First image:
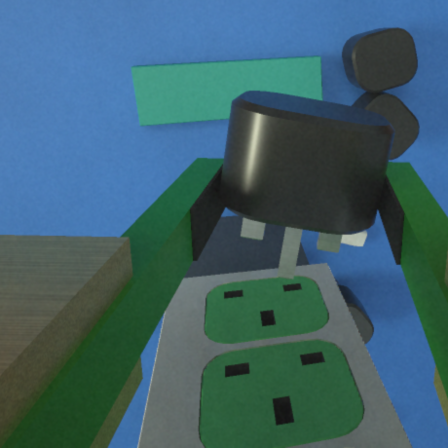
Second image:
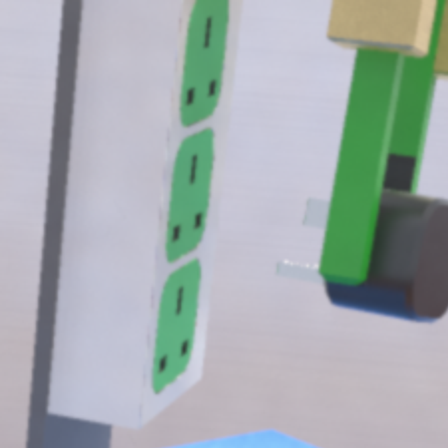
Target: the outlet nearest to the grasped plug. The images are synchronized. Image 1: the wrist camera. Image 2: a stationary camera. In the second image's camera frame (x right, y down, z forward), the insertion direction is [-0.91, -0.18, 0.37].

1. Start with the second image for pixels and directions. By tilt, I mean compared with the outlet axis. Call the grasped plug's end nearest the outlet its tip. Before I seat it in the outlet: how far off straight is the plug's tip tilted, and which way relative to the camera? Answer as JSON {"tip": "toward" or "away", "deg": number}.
{"tip": "away", "deg": 10}

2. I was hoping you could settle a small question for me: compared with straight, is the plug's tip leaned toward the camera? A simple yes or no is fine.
No

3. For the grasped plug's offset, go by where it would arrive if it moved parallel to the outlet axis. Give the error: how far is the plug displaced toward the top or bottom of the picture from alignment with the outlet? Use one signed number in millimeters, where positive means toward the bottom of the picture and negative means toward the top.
+7.5 mm

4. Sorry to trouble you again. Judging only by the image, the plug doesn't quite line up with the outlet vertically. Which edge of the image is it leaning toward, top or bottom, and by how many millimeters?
Bottom, 7.5 mm

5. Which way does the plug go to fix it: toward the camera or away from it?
Away from the camera, 2.5 mm.

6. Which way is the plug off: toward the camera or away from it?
Toward the camera, 2.5 mm.

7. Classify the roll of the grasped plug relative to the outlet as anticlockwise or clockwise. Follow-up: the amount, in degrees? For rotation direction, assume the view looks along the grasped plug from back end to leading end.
12° clockwise

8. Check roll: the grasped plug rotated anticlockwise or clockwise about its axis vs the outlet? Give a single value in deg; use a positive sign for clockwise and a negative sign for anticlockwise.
12

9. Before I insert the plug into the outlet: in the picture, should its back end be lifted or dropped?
Lifted

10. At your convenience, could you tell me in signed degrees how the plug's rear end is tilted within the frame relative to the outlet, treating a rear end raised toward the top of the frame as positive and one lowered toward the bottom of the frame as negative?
-2°
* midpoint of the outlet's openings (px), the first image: [279, 388]
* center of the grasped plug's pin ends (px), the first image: [287, 257]
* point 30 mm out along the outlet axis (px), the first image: [276, 291]
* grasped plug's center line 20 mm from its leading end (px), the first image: [300, 187]
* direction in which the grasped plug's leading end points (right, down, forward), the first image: [-0.18, 0.96, 0.23]
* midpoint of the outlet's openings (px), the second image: [190, 195]
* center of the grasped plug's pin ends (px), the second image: [302, 237]
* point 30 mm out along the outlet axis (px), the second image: [290, 209]
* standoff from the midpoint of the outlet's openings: 35.3 mm
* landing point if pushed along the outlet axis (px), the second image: [184, 220]
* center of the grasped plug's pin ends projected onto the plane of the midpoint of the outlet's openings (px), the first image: [290, 368]

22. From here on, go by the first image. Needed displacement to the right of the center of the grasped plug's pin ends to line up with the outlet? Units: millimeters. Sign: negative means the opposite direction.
-3.1

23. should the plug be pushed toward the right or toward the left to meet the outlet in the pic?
toward the left

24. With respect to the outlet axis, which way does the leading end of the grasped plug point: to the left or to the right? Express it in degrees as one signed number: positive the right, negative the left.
-10

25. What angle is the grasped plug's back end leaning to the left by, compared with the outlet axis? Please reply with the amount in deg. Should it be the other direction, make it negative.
-10
